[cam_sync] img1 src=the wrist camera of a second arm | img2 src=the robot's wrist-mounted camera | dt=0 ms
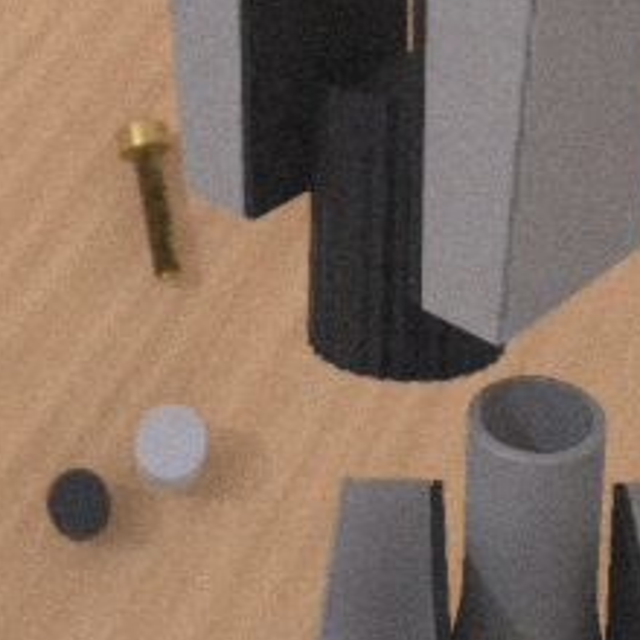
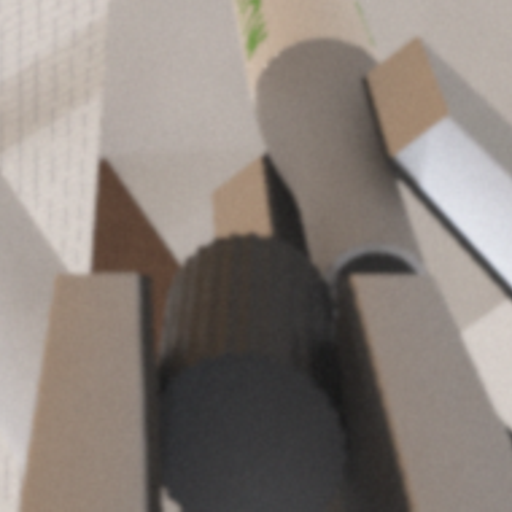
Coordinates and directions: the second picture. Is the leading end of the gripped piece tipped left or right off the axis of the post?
Right
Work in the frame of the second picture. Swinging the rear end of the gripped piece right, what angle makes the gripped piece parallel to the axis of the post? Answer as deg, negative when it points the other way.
+5
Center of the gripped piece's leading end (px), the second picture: [251, 313]
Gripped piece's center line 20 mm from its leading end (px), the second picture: [246, 438]
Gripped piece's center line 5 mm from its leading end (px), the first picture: [408, 277]
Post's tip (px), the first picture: [536, 416]
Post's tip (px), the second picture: [375, 290]
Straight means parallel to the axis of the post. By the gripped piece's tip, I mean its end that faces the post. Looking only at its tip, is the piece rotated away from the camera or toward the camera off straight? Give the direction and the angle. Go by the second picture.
Away from the camera, 11°
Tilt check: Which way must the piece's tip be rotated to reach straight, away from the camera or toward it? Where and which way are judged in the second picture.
The tip must be rotated 11° toward the camera.
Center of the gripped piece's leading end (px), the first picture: [406, 339]
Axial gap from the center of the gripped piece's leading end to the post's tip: 2 mm
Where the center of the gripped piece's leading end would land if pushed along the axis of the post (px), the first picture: [406, 358]
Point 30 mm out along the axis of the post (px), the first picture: [552, 43]
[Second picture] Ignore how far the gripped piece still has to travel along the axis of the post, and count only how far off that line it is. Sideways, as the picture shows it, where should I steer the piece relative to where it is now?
Further right
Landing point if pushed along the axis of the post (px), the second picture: [249, 301]
